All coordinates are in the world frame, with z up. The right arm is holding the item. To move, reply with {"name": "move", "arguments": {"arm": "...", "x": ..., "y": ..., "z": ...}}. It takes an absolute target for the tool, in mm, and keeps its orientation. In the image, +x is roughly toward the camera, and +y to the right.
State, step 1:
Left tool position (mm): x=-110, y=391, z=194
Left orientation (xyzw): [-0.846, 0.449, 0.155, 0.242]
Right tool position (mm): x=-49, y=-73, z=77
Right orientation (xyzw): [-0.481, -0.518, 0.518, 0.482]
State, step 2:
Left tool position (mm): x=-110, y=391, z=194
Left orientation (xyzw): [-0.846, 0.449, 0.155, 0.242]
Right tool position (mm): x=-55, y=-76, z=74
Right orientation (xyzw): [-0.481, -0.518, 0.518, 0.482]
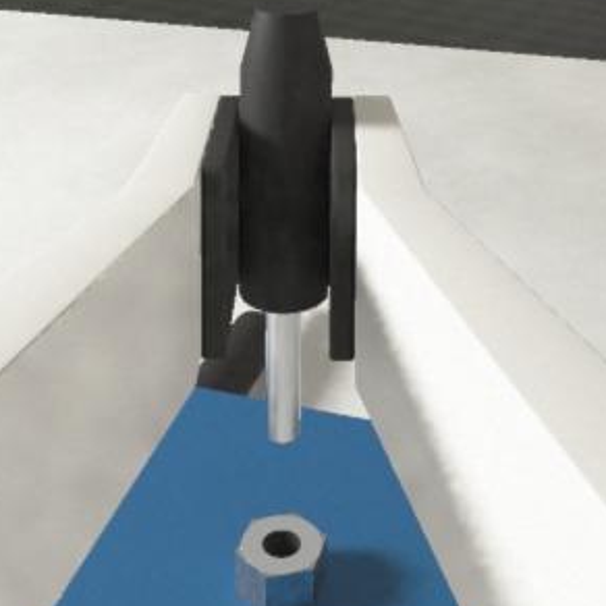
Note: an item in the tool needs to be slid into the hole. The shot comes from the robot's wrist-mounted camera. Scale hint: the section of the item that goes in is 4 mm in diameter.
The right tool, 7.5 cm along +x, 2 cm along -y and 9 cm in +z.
{"name": "move", "arguments": {"arm": "right", "x": 20, "y": -96, "z": 164}}

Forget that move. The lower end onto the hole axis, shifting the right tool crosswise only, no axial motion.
{"name": "move", "arguments": {"arm": "right", "x": -55, "y": -76, "z": 74}}

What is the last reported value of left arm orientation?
[-0.846, 0.449, 0.155, 0.242]
